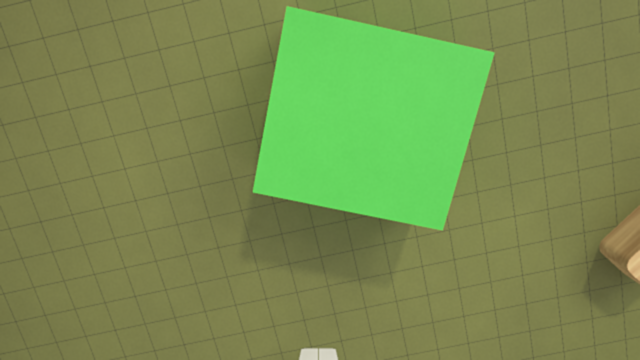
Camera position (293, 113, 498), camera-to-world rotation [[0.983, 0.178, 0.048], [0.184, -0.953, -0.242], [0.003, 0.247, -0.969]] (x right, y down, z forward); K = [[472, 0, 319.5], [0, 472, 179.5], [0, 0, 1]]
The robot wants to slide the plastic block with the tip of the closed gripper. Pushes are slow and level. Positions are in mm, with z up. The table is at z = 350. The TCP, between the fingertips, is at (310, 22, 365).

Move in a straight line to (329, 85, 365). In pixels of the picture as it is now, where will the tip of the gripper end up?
(422, 180)

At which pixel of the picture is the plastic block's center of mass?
(363, 117)

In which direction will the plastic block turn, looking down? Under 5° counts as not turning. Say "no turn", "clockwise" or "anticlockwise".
anticlockwise

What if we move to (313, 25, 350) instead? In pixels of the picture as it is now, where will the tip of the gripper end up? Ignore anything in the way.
(326, 323)
